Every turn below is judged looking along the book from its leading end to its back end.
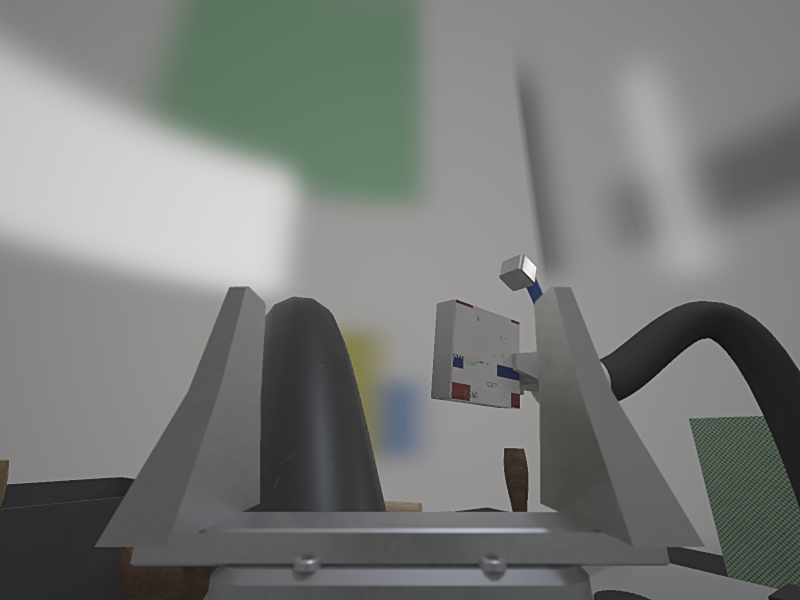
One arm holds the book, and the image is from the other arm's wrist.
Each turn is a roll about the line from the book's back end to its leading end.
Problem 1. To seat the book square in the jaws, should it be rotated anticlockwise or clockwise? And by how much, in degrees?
Anticlockwise, 5 degrees
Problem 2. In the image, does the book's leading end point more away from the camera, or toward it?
Toward
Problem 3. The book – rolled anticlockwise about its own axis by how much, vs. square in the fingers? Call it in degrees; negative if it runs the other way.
-5
